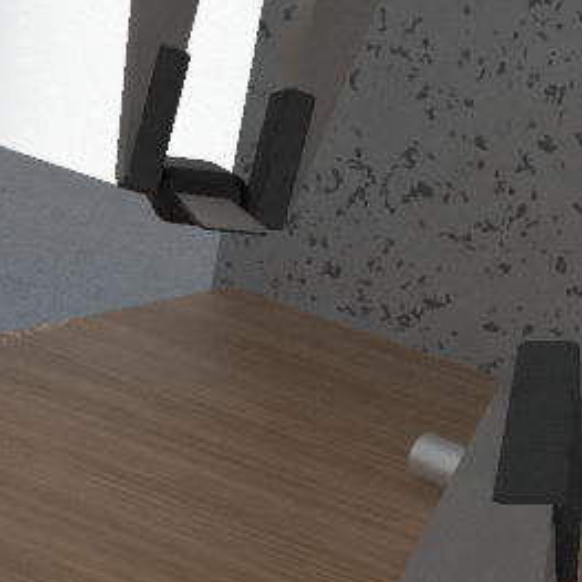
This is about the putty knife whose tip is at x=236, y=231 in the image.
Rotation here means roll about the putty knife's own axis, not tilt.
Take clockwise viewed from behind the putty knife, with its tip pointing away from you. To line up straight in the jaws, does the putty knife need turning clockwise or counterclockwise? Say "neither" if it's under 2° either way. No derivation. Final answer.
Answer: Counterclockwise
